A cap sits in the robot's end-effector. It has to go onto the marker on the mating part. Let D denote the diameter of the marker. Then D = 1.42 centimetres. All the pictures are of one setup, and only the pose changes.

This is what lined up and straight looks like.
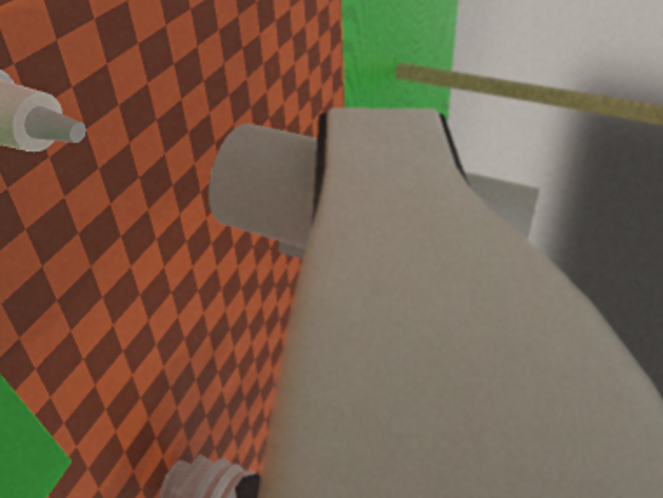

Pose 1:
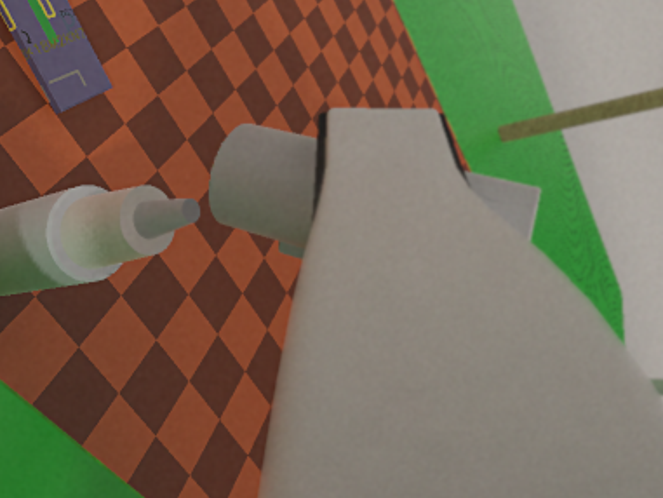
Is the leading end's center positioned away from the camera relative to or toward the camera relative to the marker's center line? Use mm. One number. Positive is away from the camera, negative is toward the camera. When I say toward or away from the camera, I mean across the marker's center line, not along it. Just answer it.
+9.0

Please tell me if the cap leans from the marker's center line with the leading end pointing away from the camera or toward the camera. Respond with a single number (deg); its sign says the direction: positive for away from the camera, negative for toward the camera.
-9

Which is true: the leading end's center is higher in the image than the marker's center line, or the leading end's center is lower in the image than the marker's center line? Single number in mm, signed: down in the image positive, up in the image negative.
-4.4

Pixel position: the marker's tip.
(191, 210)

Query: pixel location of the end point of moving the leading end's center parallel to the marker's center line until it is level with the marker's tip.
(220, 177)

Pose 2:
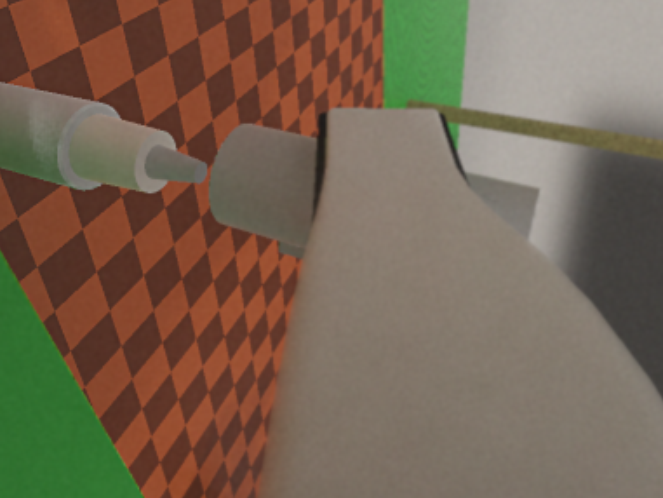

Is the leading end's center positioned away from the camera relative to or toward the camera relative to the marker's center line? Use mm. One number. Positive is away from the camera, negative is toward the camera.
-4.2

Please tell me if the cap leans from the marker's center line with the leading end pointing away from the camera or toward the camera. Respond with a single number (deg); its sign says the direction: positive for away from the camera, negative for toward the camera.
-1

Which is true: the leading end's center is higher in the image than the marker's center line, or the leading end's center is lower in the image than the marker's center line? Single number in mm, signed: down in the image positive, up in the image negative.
-1.4

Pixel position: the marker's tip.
(201, 172)

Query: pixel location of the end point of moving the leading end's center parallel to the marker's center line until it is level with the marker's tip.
(190, 162)

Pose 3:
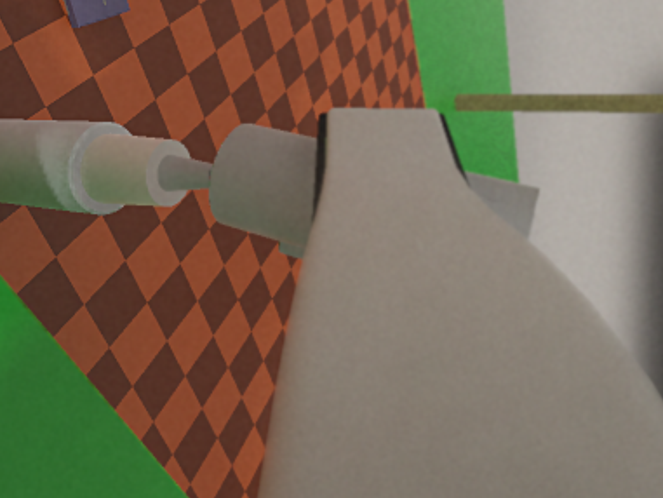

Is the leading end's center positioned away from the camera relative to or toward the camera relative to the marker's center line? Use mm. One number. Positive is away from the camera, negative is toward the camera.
+1.5

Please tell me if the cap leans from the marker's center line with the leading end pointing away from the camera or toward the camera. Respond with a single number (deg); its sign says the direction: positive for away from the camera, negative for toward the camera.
-7

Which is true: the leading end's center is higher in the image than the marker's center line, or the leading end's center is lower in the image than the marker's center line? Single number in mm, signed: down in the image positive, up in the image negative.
-0.8

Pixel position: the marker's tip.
(215, 176)

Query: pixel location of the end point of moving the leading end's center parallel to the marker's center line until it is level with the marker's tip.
(221, 172)

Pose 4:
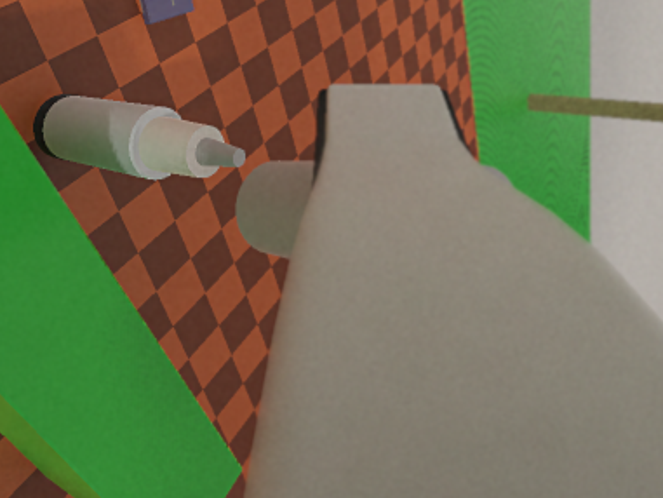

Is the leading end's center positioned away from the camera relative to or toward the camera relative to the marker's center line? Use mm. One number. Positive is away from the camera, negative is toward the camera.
-6.9

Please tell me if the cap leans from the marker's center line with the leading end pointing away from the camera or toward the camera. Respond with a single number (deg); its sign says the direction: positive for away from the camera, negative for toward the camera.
+19

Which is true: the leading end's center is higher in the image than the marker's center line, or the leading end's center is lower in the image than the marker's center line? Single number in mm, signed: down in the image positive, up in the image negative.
+8.8

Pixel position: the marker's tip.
(239, 157)

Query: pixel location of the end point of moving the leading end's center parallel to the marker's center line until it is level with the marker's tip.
(210, 191)
